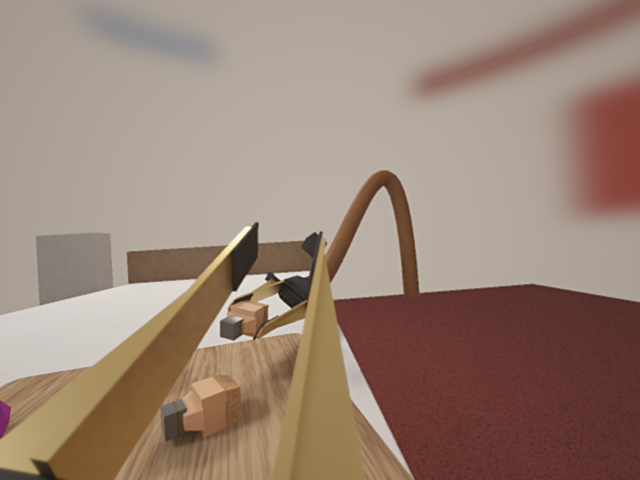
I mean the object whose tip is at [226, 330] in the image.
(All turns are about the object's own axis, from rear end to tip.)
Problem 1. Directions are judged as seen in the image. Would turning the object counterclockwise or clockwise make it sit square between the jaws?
clockwise

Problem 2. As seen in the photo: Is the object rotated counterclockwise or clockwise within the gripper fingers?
counterclockwise

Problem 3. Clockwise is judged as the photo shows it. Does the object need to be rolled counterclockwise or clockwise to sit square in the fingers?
clockwise
